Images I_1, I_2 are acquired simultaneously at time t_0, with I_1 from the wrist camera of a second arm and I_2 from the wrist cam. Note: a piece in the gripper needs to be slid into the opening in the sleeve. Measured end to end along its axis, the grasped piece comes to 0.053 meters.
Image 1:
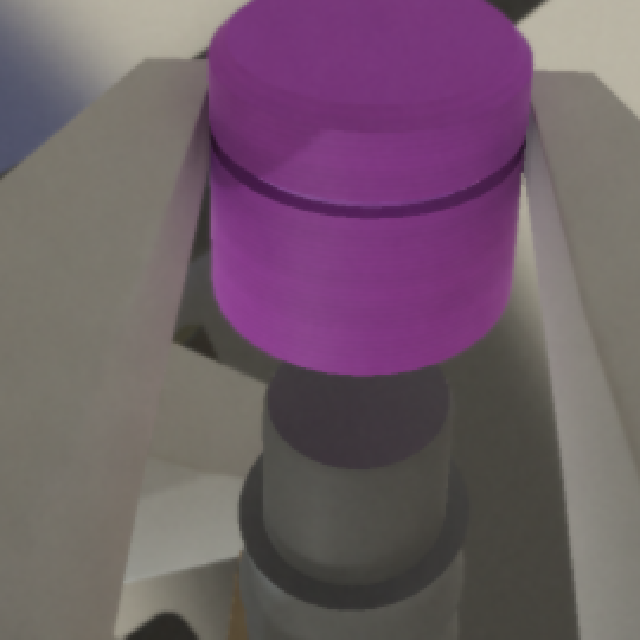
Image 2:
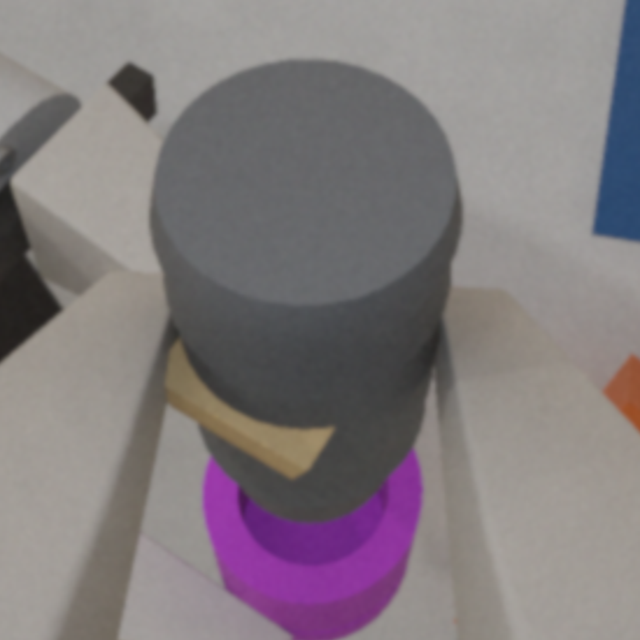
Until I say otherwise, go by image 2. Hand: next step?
It's lined up and straight, so slide it straight in.
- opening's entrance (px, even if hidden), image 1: (364, 265)
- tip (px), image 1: (359, 394)
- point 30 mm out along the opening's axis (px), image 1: (354, 506)
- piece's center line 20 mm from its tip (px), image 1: (353, 544)
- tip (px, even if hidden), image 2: (312, 442)
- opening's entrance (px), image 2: (313, 487)
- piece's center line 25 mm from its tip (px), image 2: (310, 344)
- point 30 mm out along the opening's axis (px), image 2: (311, 389)
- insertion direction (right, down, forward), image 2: [-0.06, 0.60, 0.80]
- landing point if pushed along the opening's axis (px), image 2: (313, 487)
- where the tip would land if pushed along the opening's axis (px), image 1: (364, 264)
